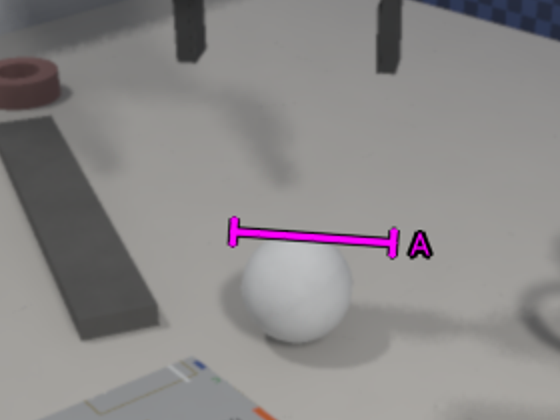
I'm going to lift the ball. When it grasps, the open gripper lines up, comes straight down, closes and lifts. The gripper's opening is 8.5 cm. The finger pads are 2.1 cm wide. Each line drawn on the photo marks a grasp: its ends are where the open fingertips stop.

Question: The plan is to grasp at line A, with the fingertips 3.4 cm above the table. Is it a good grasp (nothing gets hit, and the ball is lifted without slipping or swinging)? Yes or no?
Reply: No
